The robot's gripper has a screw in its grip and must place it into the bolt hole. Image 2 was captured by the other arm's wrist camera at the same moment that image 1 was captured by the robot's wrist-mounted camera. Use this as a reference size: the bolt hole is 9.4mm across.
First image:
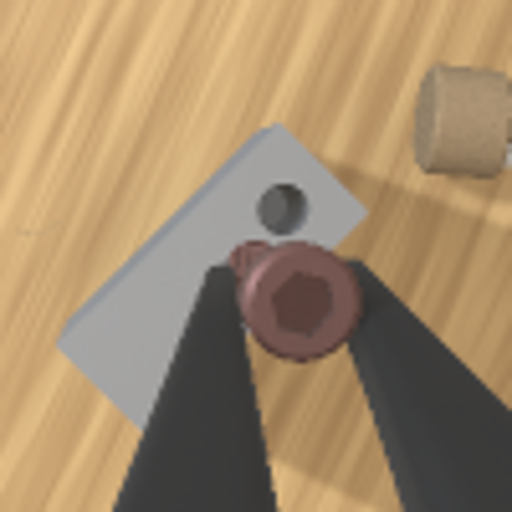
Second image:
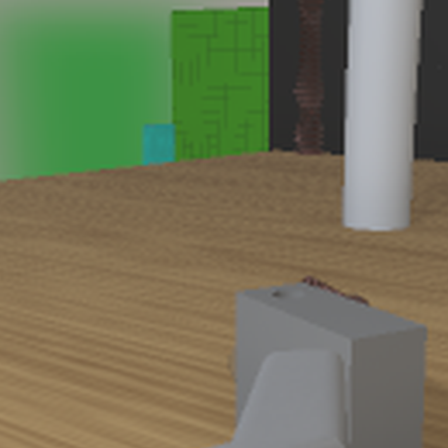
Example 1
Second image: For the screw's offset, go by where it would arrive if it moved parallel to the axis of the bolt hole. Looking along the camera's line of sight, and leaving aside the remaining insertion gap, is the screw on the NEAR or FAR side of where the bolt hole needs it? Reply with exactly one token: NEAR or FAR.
NEAR

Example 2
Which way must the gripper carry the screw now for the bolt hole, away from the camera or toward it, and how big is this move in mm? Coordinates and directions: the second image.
Away from the camera, 10.3 mm.

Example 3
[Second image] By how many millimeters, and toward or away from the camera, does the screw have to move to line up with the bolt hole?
10.3 mm away from the camera.

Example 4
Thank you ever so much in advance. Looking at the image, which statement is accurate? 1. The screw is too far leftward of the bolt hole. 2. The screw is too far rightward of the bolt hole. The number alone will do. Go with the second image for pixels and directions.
2

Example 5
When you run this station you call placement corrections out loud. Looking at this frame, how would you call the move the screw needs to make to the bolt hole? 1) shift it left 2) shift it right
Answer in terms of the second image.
1
